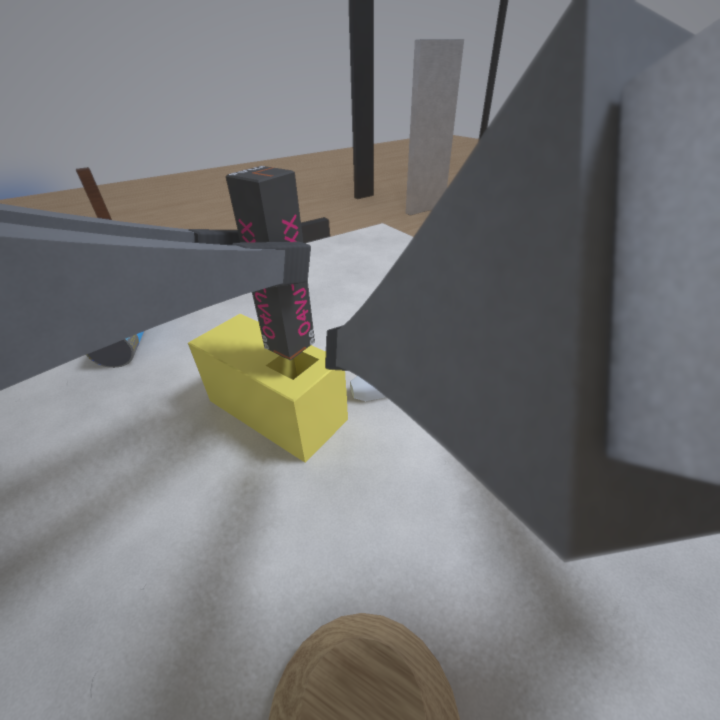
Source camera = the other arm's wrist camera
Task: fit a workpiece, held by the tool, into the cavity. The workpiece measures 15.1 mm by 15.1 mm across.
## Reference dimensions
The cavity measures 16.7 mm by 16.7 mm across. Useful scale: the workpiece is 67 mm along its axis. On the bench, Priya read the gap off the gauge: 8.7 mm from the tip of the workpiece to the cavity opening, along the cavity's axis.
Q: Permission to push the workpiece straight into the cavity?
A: Yes. It's lined up and straight, so guide it straight in.
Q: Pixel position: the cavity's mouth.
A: (292, 362)
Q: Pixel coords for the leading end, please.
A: (290, 346)
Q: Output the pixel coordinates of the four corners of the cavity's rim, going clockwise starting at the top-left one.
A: (265, 365), (292, 346), (319, 359), (293, 380)
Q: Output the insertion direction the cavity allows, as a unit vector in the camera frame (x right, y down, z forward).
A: [0.03, 0.77, 0.63]
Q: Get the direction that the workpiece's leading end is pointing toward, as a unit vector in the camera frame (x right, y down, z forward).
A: [0.03, 0.78, 0.63]
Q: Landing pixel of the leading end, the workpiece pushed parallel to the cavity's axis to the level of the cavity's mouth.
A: (292, 362)
